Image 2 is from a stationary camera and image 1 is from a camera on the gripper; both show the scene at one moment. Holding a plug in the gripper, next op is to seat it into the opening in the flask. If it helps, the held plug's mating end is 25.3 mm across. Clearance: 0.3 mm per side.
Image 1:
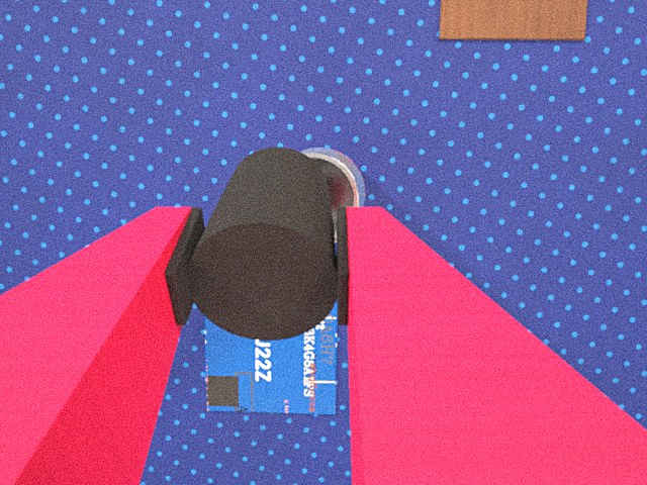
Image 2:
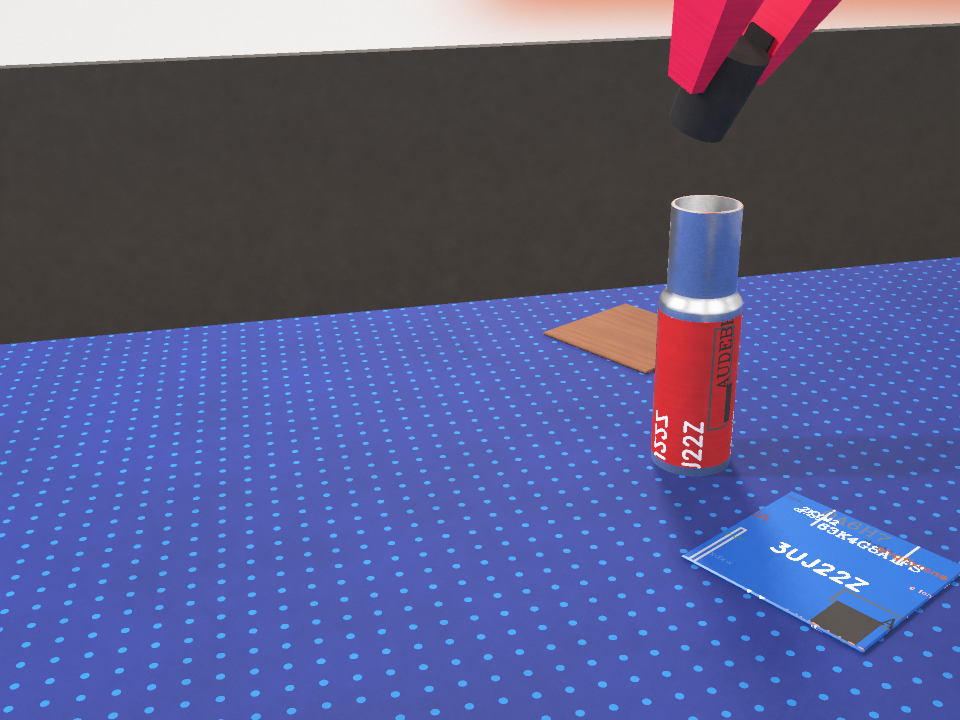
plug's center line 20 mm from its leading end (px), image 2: [718, 80]
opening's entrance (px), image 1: [310, 201]
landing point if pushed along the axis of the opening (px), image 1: [294, 187]
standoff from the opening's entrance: 31.0 mm
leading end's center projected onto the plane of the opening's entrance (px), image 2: [691, 203]
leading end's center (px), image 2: [696, 125]
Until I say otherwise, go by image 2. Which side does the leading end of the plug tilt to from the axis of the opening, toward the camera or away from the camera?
away
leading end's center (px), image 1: [279, 192]
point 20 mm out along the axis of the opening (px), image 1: [304, 206]
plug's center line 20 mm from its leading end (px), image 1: [271, 240]
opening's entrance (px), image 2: [707, 203]
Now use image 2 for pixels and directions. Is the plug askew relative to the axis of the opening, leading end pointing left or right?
left
